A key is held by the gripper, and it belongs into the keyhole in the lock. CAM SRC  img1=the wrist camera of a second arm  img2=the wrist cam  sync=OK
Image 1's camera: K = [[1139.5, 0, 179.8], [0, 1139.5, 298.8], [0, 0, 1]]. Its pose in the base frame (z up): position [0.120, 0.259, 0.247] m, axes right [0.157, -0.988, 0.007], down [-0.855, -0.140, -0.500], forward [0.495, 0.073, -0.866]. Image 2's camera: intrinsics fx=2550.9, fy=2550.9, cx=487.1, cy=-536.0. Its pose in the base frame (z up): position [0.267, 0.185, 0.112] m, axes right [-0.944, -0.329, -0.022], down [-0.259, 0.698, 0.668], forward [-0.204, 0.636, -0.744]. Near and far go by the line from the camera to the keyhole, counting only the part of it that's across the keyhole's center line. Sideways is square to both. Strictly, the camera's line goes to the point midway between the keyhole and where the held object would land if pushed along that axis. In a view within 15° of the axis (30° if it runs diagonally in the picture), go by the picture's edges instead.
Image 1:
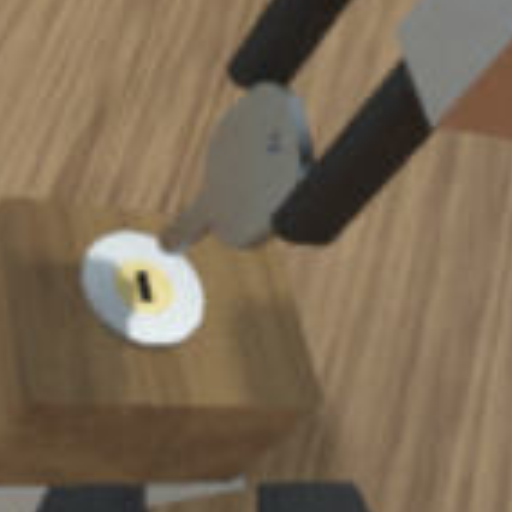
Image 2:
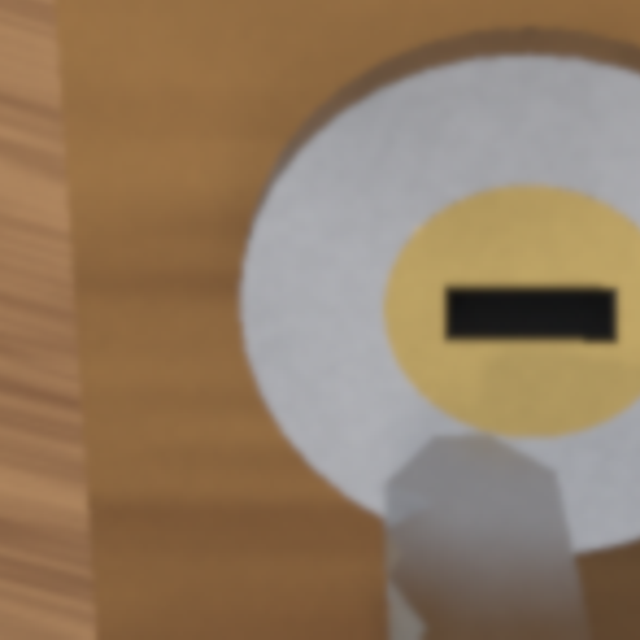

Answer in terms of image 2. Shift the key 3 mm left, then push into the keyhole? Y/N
No. That move goes the wrong way. Tilt the key's tail end 7° left and 6° away from the camera, pivoting on its tip. Shift the key 3 mm right. Then push it straight in.
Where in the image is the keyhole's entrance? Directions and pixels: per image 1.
(144,286)
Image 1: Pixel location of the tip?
(163,246)
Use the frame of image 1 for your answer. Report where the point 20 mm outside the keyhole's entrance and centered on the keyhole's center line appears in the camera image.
(186,228)
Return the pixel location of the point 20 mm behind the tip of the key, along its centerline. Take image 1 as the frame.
(220,197)
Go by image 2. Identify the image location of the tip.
(460,460)
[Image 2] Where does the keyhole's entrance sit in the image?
(530,313)
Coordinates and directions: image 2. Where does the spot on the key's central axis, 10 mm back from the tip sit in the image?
(484,616)
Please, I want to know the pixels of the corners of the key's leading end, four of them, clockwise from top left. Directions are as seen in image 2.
(434,436), (486,432), (487,484), (435,488)
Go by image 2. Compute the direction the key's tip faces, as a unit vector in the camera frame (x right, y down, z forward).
[-0.10, -0.19, 0.98]
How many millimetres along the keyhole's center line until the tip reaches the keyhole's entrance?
10 mm
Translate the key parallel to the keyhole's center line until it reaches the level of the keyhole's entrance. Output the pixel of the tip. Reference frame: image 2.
(469,309)
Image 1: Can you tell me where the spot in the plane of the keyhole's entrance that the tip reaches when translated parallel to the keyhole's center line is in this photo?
(142,275)
